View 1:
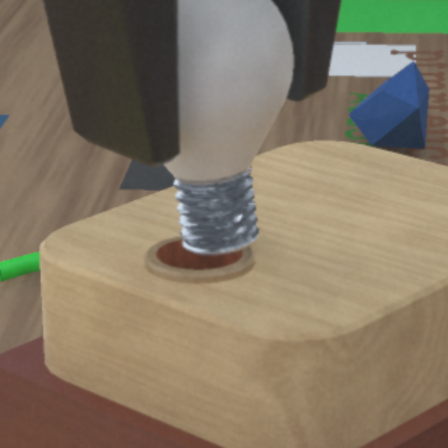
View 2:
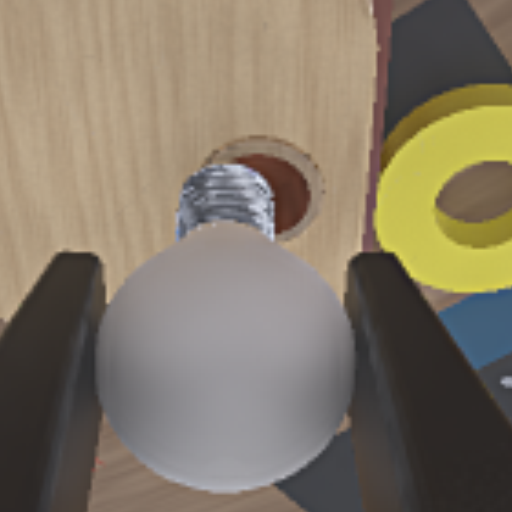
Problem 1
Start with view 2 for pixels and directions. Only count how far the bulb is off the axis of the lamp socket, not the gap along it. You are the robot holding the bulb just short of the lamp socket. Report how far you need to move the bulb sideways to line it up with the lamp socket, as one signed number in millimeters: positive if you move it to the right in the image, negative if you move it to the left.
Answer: +4.4 mm
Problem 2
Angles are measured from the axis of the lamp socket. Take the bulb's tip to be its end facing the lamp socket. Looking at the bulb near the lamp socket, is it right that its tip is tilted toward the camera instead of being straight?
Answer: Yes
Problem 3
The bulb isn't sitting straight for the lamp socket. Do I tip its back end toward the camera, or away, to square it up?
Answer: Toward
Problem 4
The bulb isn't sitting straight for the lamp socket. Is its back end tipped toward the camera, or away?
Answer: Away
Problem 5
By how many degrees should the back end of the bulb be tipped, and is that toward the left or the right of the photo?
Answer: 5°, toward the left.
